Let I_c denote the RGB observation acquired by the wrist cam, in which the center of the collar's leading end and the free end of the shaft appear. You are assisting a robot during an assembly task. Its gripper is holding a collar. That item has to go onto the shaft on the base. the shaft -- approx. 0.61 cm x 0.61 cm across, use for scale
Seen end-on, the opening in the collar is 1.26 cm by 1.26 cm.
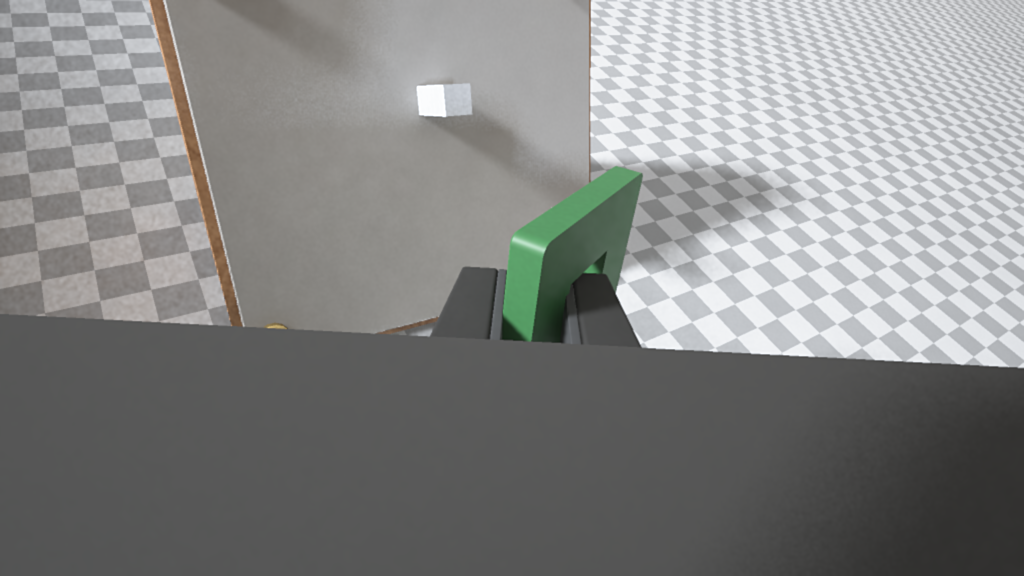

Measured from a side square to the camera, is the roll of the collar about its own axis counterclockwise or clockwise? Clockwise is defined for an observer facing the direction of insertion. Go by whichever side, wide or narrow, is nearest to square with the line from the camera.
counterclockwise
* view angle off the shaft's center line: 25.4°
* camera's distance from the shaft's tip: 12.0 cm
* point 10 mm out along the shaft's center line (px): (480, 99)
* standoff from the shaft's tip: 43.5 mm
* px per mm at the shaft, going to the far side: 4.5
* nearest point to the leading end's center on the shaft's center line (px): (589, 99)

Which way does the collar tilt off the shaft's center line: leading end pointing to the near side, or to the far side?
near side

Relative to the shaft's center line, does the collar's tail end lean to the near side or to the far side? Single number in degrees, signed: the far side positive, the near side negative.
31.0
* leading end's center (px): (556, 291)

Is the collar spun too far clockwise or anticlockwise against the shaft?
anticlockwise

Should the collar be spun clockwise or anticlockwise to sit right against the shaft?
clockwise
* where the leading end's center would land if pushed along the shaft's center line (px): (441, 235)
